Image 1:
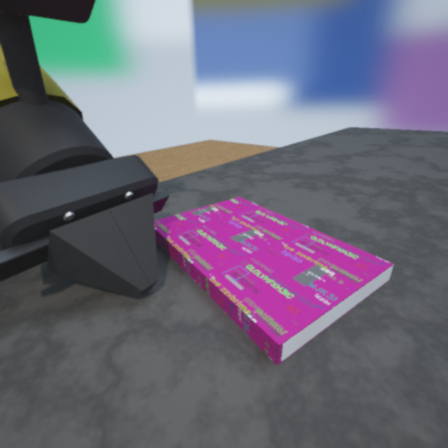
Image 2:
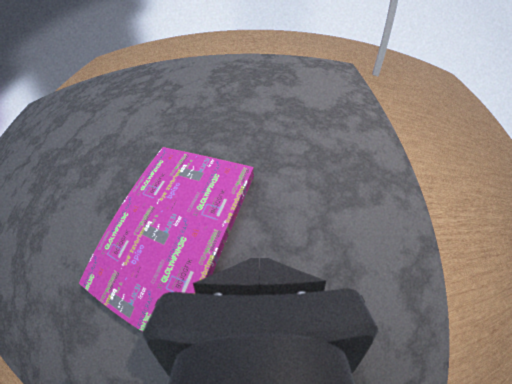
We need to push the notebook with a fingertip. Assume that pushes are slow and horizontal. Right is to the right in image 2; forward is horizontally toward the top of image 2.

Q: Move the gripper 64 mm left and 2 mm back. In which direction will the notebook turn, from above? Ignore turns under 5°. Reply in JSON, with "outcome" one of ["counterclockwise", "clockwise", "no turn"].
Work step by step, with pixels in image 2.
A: The push goes from (259, 264) to (165, 262).
In image 2, it goes mostly left.
The center of mass is at (164, 229).
The push's line passes below the center of mass.
Pushing left, below the center of mass, turns it clockwise.
Answer: {"outcome": "clockwise"}
